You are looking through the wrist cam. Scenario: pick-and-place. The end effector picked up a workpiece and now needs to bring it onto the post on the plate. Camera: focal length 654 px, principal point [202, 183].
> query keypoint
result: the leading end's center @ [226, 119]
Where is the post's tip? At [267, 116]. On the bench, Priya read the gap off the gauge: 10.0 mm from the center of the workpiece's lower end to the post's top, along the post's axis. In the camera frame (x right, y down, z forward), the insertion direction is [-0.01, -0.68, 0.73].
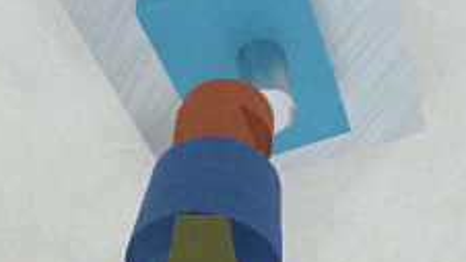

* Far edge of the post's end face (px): [269, 133]
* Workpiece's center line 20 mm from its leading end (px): [219, 163]
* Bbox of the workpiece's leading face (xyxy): [179, 77, 274, 157]
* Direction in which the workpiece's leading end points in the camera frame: [0.11, -0.63, 0.77]
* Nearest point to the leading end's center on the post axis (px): [270, 138]
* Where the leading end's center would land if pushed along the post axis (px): [225, 98]
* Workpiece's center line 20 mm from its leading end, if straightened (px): [229, 167]
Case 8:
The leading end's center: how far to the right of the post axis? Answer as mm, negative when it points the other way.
-12
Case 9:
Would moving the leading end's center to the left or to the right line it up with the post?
Right
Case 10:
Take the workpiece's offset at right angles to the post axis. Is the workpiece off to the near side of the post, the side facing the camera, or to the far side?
near
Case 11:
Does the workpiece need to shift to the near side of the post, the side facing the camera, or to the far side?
far
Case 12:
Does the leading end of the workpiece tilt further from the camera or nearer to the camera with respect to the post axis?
Further
